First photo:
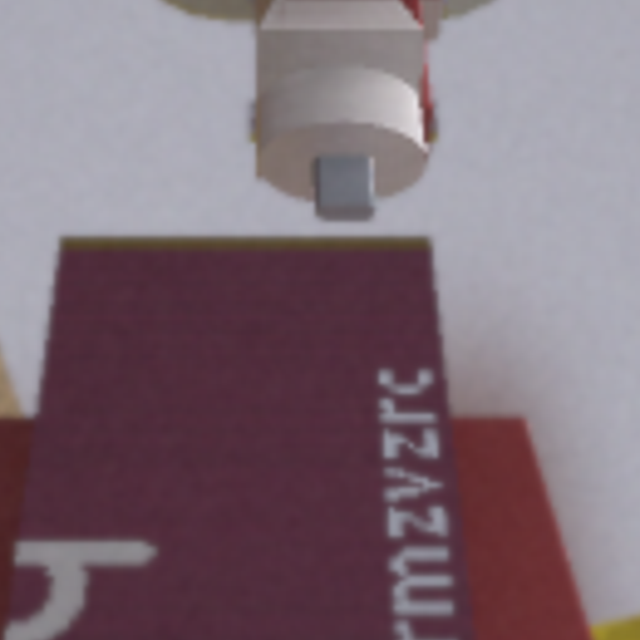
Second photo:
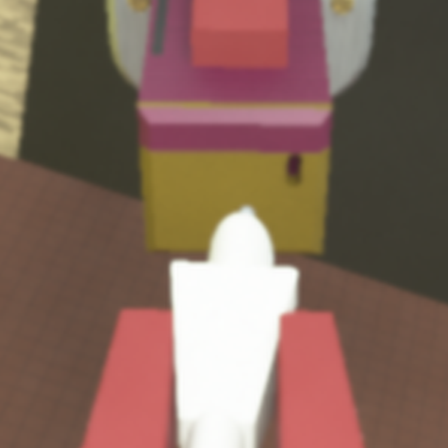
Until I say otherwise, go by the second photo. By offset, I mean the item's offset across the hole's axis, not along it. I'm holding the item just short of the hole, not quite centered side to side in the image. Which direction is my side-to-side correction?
Rightward.
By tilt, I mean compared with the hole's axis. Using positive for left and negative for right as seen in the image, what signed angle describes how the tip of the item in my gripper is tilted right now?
-4°
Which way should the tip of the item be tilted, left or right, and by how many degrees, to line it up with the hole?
Left, 4 degrees
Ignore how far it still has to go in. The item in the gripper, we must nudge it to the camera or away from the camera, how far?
Away from the camera, 4.3 mm.
